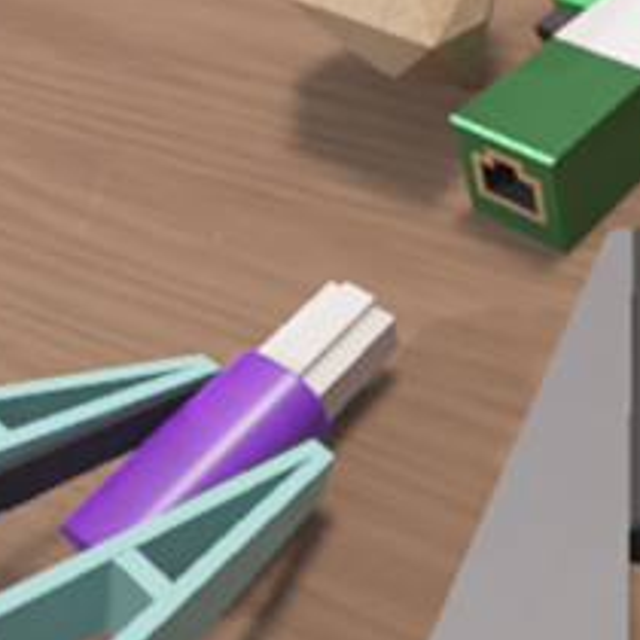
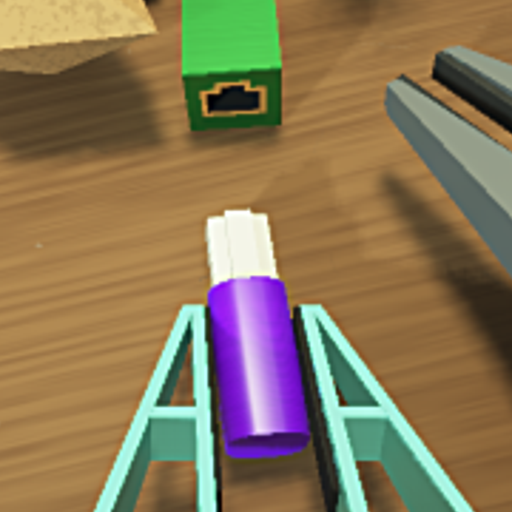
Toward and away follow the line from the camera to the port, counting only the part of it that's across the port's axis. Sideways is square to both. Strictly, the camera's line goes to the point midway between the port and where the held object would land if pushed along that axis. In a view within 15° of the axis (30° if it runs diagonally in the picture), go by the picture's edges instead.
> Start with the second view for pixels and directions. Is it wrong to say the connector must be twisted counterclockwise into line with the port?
No
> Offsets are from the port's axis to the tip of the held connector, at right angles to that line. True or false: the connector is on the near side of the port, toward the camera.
False
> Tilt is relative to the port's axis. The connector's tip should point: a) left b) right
b
